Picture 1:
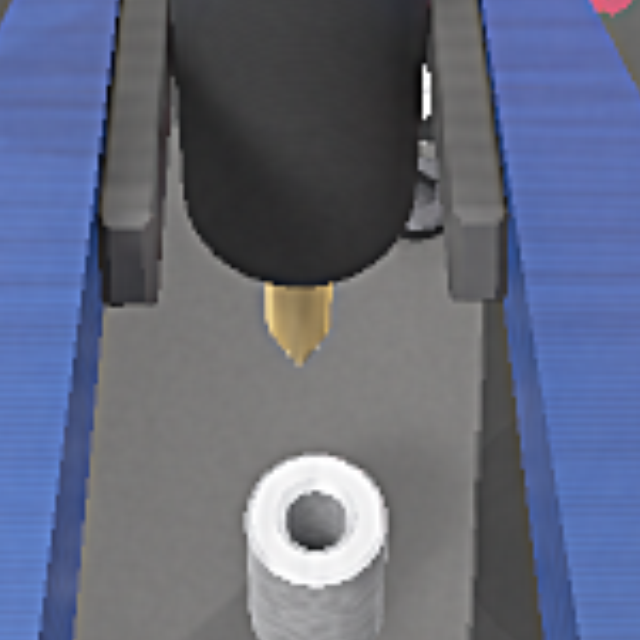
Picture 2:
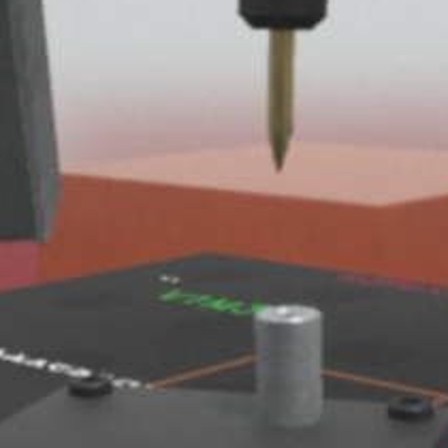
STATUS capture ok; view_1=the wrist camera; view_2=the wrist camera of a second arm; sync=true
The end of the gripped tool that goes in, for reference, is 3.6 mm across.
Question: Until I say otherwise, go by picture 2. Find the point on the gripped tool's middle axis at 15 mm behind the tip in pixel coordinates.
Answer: (281, 59)

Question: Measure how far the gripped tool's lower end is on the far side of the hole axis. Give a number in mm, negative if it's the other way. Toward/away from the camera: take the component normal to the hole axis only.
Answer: -1

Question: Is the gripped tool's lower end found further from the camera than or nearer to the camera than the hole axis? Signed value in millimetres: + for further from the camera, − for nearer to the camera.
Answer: -1

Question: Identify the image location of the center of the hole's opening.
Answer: (288, 312)

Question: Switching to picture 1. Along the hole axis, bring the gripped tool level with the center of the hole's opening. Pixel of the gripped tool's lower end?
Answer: (301, 503)

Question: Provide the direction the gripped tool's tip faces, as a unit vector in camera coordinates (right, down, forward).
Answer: [0.00, 0.59, 0.81]

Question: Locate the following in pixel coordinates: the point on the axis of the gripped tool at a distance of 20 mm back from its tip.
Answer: (299, 190)

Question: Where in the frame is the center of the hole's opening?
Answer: (316, 516)

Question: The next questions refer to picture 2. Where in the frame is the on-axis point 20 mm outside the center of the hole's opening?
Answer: (286, 163)

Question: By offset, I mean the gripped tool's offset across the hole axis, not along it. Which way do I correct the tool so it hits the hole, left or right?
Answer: right

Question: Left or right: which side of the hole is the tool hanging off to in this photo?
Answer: left

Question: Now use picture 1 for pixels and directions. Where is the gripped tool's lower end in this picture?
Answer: (299, 361)

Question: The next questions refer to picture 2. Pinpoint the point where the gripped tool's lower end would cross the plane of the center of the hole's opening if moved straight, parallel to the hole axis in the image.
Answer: (280, 313)

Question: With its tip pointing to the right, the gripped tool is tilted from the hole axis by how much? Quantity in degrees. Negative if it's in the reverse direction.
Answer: -2

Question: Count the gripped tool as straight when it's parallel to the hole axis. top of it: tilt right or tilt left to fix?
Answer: left

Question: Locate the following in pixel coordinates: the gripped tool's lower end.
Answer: (278, 172)

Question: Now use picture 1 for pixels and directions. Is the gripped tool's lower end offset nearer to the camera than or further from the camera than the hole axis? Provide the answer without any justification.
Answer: Further

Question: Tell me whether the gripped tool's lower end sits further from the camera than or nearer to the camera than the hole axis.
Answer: Further
